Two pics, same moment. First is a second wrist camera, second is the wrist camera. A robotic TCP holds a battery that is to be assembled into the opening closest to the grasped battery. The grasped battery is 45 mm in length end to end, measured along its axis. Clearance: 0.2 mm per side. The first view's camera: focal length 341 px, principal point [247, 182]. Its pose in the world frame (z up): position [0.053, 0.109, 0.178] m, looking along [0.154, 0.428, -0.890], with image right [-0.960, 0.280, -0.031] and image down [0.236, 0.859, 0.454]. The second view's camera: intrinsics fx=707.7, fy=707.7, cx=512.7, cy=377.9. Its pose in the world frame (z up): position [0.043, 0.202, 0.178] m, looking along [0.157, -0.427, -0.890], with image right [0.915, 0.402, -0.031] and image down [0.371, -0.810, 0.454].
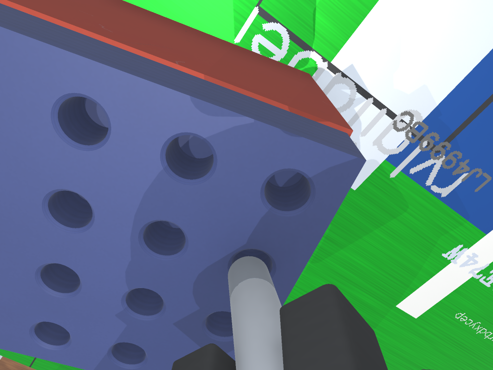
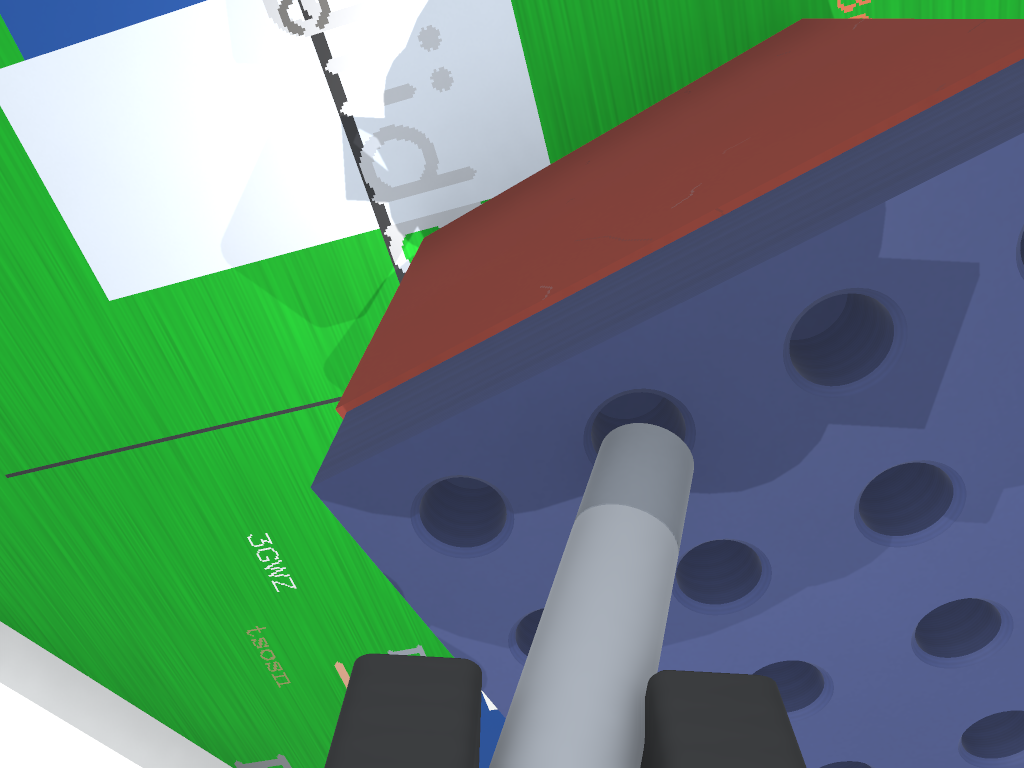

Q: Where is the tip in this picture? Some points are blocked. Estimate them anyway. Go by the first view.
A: [248, 275]
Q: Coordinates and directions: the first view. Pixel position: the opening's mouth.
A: [251, 268]
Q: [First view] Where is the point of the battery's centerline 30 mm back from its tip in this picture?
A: [265, 351]
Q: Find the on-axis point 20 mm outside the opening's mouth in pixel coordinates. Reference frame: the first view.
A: [250, 331]
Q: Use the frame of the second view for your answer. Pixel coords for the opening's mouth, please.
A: [639, 438]
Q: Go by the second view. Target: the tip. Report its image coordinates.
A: [646, 458]
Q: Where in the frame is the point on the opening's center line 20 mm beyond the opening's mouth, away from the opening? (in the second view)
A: [667, 555]
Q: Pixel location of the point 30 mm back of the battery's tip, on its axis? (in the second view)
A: [582, 701]
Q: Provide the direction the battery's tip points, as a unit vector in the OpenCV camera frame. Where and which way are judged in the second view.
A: [0.31, -0.56, 0.77]
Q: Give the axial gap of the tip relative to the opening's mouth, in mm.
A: 3.0 mm
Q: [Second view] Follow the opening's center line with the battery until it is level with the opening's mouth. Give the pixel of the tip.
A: [643, 443]
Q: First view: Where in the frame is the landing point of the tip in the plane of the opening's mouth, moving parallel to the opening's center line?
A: [248, 267]
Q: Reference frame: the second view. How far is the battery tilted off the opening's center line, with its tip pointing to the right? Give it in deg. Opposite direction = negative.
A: 18.3
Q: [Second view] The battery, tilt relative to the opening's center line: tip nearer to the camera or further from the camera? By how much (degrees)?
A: Nearer, 3.8°
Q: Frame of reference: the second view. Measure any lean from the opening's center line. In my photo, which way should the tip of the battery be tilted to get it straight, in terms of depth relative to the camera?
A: Away from the camera
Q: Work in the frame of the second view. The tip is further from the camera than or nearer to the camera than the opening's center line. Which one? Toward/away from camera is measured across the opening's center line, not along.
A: Further
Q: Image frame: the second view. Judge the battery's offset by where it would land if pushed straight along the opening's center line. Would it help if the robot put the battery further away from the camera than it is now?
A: No
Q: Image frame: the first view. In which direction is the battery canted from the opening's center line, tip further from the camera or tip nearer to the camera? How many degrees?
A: Further, 17.5°
